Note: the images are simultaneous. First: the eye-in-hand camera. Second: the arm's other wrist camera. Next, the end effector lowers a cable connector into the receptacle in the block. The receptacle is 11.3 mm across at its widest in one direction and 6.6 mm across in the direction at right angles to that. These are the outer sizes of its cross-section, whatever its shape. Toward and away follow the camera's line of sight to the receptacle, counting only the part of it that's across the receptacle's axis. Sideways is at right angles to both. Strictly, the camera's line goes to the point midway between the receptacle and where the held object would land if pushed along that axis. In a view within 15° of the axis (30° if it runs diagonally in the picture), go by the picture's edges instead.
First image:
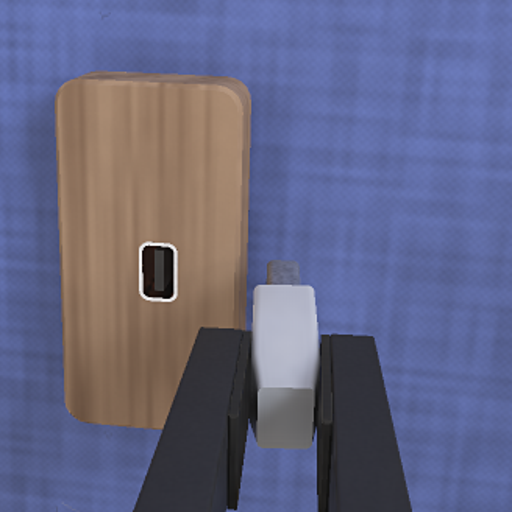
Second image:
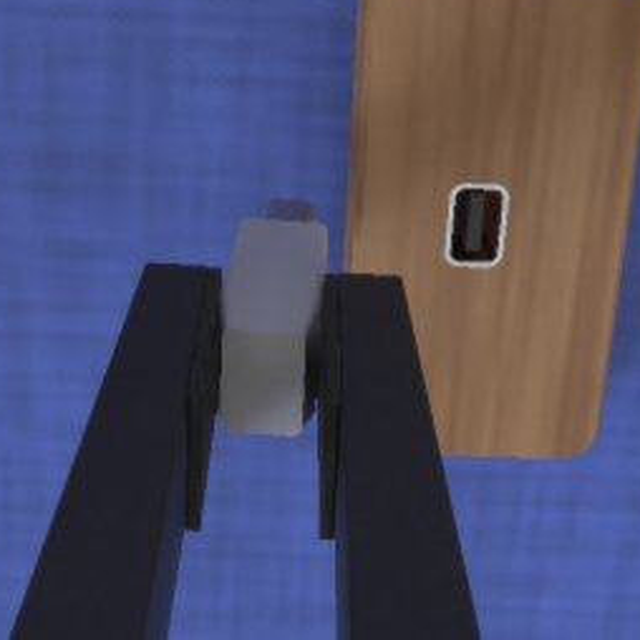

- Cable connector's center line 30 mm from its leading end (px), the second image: [269, 344]
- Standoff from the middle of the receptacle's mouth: 3 mm
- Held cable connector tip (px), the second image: [289, 238]
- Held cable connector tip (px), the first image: [282, 284]
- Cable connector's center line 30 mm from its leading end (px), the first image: [284, 383]

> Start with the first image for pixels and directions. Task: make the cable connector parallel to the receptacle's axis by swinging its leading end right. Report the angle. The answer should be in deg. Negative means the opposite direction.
+8

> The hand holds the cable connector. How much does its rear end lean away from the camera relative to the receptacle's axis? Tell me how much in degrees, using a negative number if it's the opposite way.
+5

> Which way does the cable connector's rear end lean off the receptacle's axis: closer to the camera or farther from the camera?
Farther
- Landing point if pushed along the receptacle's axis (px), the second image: [288, 225]
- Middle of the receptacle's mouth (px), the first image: [158, 272]

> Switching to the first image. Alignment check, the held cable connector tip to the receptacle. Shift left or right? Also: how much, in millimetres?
Left, 24 mm
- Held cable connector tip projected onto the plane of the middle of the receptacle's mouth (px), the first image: [284, 277]
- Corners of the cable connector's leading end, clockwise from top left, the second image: [267, 197], [314, 200], [310, 278], [264, 275]
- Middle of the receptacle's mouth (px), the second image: [476, 225]
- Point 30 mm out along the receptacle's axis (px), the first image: [113, 341]
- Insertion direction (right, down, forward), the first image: [0.11, -0.22, 0.97]

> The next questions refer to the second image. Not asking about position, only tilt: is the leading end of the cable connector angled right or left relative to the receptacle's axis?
Right

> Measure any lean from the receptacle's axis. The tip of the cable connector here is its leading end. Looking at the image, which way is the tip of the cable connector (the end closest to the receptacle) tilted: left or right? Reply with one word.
right
